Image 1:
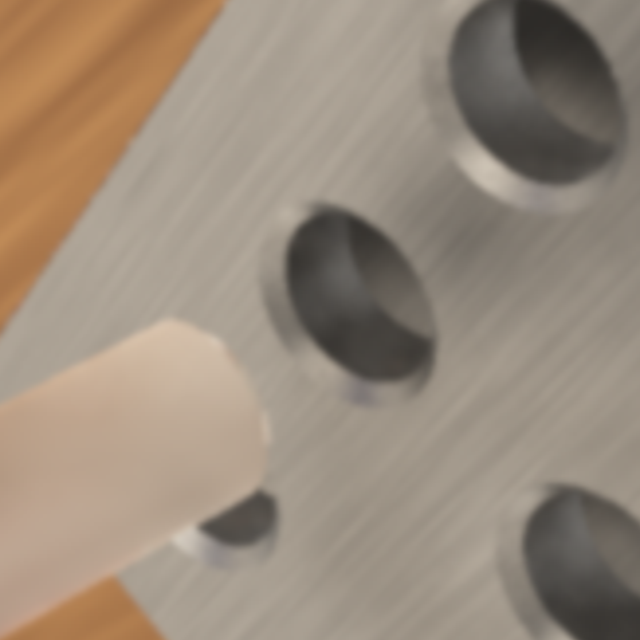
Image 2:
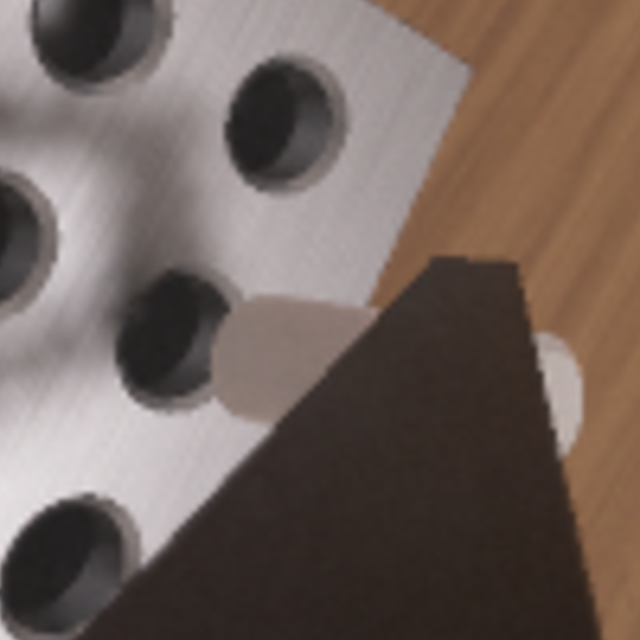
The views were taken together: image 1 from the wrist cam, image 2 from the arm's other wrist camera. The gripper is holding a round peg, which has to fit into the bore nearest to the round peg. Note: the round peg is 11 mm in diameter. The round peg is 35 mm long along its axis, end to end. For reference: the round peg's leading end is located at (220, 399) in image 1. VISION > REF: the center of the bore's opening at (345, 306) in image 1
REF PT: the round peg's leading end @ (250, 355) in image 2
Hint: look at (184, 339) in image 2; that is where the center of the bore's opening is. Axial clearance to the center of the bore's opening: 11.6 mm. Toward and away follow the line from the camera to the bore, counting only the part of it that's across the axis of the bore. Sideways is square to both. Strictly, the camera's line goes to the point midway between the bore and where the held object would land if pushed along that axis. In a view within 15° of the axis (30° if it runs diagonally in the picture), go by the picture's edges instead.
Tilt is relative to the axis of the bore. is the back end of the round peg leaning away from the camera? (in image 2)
yes

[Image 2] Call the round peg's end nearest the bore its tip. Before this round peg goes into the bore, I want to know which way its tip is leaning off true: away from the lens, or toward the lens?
Toward the lens
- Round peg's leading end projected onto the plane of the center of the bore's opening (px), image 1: (342, 316)

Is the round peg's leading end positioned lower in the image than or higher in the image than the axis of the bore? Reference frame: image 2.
Higher

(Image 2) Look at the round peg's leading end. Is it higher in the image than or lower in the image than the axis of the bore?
Higher

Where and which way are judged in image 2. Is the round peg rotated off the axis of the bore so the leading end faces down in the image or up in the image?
Down

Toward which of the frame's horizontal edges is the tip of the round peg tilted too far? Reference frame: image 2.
Toward the bottom edge
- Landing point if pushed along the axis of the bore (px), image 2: (186, 329)
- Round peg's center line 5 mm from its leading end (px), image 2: (288, 362)
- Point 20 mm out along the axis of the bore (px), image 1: (126, 454)
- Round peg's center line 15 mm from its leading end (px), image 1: (14, 511)
